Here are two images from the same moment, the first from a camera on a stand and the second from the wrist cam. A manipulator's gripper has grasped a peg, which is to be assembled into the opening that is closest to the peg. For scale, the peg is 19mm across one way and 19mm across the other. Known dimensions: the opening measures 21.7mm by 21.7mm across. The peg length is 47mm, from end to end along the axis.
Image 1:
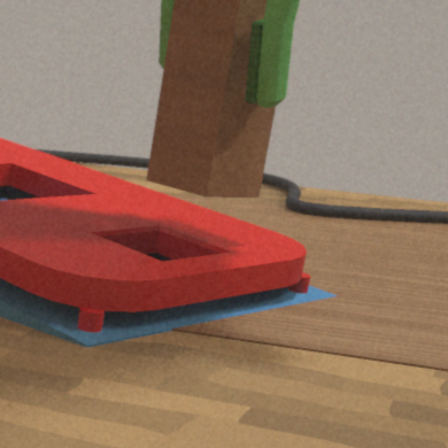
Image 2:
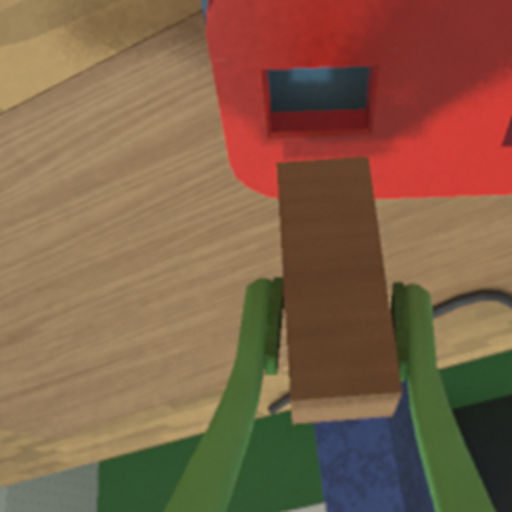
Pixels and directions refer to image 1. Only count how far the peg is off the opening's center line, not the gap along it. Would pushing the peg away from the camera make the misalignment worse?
Yes
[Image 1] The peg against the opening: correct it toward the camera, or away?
toward the camera
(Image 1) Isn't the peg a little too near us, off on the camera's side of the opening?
No
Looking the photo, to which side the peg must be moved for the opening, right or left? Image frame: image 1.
Left
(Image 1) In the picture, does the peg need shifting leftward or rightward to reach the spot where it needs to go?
It needs shifting leftward.
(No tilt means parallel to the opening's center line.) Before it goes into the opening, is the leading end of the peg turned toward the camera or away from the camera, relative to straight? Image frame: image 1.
toward
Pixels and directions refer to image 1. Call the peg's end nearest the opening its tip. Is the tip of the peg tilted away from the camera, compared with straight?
No
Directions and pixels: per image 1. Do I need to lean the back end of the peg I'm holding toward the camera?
Yes.
